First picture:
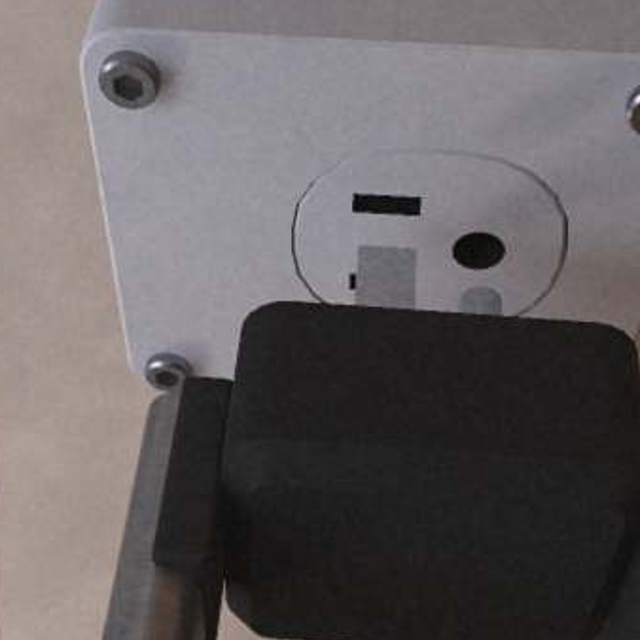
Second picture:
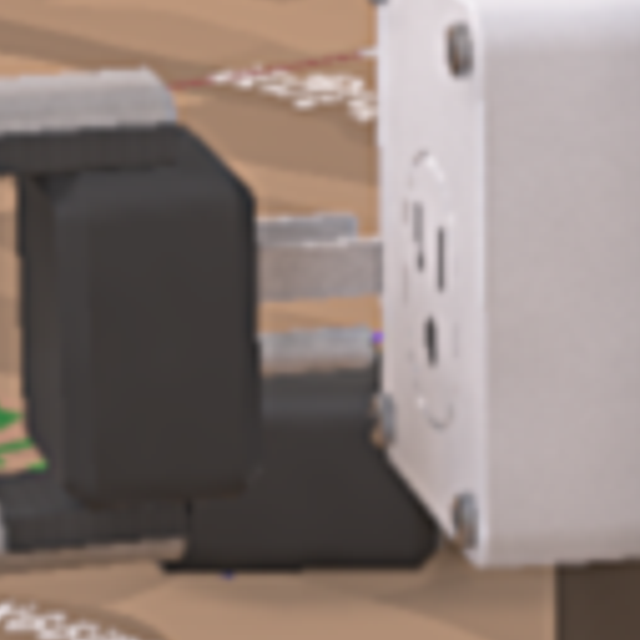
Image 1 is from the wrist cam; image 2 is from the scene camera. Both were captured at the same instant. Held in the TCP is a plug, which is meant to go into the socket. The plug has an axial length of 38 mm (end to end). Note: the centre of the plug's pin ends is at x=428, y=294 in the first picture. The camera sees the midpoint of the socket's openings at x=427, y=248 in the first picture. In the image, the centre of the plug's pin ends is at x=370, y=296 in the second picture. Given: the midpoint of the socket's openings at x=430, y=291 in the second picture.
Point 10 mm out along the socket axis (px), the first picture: x=425, y=311
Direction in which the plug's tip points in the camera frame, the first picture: [0.07, -0.76, 0.64]
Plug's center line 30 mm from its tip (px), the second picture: x=110, y=316
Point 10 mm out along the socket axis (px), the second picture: x=345, y=296
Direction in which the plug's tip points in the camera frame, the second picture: [0.93, -0.08, 0.35]
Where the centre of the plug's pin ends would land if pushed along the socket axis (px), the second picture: x=430, y=292
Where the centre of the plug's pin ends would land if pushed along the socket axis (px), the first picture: x=429, y=250
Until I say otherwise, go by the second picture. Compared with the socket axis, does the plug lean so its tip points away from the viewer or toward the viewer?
Away
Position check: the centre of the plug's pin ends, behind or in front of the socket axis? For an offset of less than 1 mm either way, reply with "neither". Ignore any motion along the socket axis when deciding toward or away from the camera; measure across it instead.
neither
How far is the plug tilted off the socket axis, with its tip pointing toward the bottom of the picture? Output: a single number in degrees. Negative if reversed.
-1.1
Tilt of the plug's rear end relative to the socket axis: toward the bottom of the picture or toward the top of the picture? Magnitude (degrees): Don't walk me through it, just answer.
Down, 1.1 degrees
